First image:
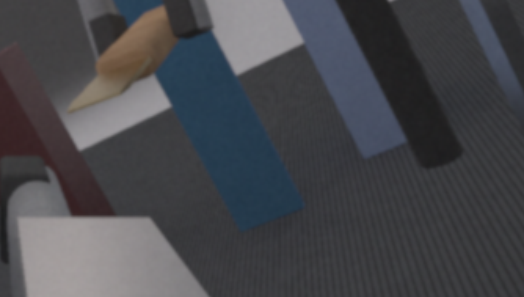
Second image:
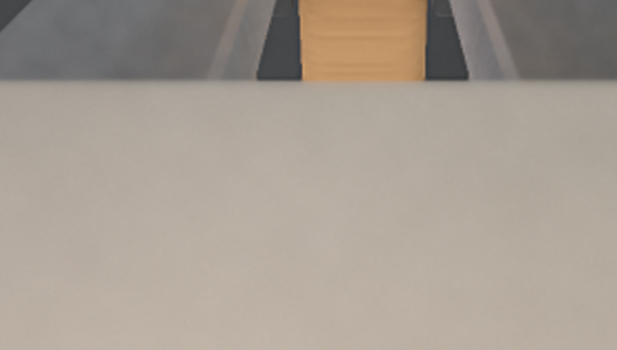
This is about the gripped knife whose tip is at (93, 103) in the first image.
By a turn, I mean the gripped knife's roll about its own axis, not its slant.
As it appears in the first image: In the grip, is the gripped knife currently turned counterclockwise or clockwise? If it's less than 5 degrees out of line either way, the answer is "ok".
ok
